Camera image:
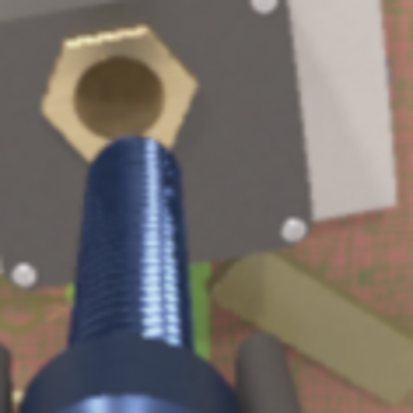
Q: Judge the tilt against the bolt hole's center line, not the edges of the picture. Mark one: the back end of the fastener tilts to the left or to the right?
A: left

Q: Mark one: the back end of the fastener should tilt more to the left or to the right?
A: right

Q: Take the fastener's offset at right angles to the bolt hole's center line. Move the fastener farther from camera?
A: No

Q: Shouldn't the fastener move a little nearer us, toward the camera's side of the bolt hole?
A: Yes

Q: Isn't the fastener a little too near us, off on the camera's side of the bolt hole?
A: No

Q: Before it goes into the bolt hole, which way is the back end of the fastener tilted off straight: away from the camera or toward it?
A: The back end is tilted 6° toward the camera.

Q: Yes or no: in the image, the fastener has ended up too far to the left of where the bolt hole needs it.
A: No

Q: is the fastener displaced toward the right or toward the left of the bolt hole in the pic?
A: toward the right

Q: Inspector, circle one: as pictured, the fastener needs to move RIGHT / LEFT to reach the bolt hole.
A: Left
